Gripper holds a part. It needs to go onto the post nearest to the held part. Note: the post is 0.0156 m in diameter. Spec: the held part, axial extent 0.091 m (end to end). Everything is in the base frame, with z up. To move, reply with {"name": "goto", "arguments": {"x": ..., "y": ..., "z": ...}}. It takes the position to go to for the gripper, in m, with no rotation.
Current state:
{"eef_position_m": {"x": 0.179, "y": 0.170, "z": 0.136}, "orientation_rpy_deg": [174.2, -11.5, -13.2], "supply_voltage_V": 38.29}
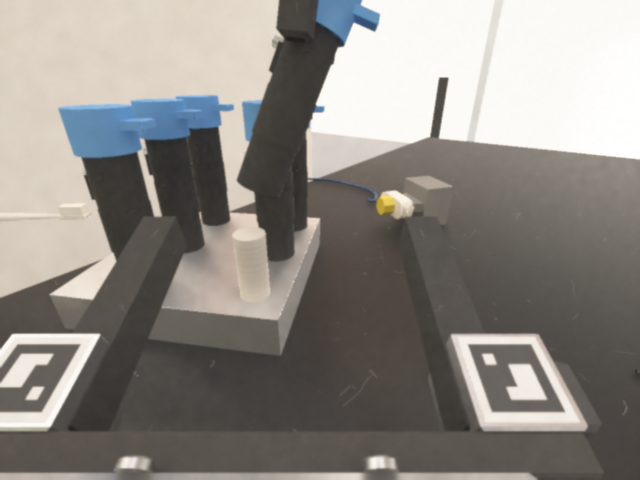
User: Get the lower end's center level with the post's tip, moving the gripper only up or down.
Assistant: {"name": "goto", "arguments": {"x": 0.179, "y": 0.170, "z": 0.117}}
